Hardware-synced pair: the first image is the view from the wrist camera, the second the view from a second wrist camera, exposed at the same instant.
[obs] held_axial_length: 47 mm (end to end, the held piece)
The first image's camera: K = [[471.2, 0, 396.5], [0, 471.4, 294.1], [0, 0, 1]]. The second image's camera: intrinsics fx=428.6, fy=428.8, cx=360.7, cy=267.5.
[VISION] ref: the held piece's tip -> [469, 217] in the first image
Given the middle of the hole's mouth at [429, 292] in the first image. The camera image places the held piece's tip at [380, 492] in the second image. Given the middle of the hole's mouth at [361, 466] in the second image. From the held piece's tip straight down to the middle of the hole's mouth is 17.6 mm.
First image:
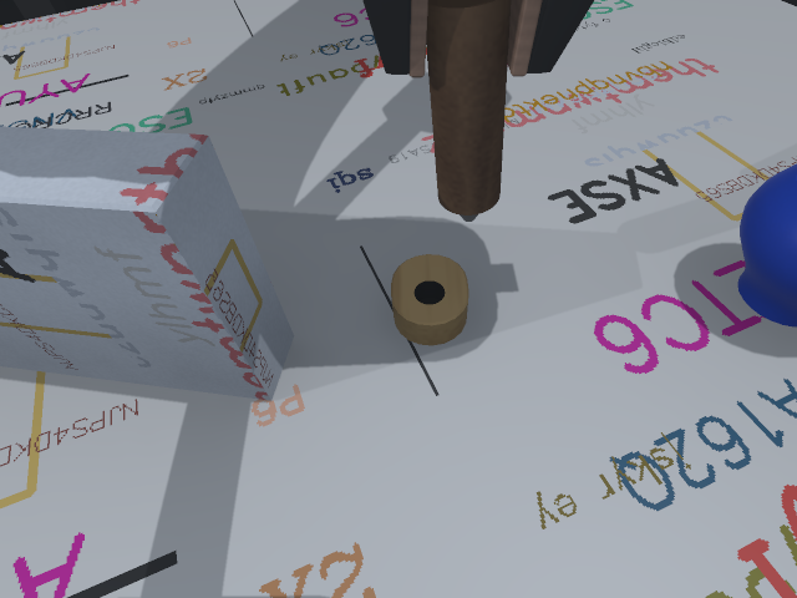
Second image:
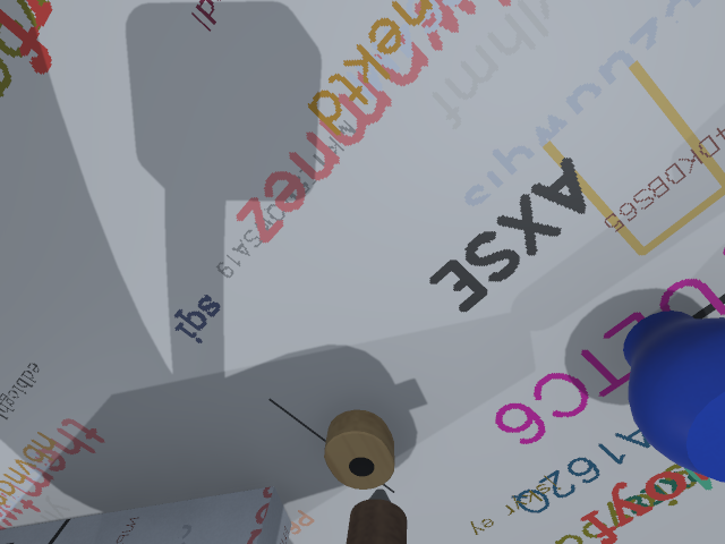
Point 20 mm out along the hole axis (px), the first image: [428, 234]
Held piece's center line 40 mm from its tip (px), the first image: [467, 35]
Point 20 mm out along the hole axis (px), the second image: [357, 530]
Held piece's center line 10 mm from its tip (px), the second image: [377, 531]
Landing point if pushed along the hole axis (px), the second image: [381, 439]
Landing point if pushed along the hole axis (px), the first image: [465, 268]
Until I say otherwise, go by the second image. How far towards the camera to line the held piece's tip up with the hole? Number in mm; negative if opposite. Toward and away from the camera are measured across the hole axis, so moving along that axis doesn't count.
-10.8
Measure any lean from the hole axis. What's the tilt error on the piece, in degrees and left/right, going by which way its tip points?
3.2° right
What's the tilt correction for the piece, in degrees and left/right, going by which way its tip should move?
3.2° left
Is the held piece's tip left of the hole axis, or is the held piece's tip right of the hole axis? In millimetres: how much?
Right, 5.4 mm
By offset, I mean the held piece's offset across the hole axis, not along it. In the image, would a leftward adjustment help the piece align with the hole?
Yes
